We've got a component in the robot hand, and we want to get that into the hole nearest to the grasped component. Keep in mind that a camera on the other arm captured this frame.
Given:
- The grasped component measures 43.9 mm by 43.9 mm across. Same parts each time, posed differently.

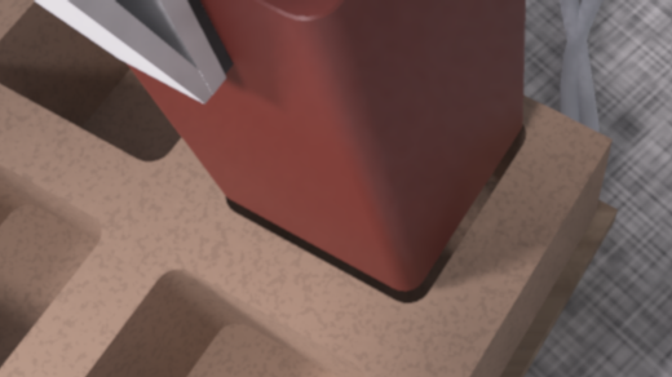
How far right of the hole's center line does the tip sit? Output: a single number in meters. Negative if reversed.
0.0000
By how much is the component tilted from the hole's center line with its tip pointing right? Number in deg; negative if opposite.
0
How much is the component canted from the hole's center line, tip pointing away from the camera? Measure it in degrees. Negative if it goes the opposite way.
0
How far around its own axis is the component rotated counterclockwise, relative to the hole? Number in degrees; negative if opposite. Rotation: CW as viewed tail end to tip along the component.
0
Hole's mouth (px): [378, 163]
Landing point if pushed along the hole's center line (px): [378, 163]

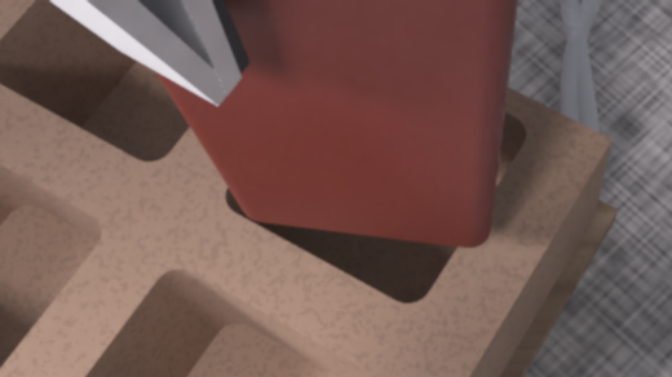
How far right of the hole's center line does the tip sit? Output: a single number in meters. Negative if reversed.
0.0029
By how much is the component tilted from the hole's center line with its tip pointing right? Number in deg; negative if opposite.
-3
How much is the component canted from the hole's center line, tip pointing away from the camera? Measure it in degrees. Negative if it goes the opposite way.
3
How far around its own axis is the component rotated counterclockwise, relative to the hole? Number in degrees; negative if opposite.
24
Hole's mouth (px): [378, 163]
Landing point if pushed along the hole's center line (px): [392, 158]

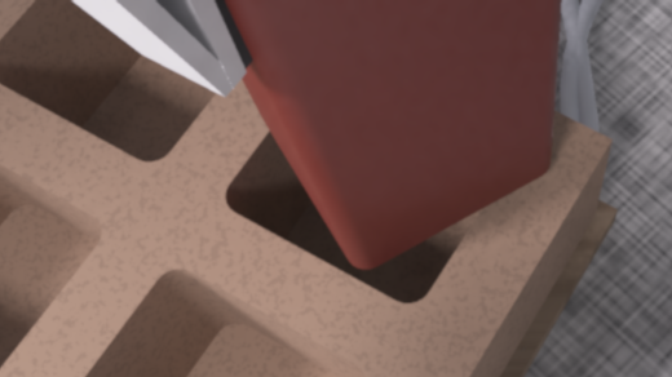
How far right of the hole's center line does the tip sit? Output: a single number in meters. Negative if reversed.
0.0064
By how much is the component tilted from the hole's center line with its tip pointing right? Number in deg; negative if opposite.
0
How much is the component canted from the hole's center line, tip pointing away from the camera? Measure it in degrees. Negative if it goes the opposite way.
-2
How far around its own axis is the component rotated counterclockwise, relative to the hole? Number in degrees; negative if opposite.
-29
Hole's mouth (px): [378, 163]
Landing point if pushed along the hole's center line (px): [405, 141]
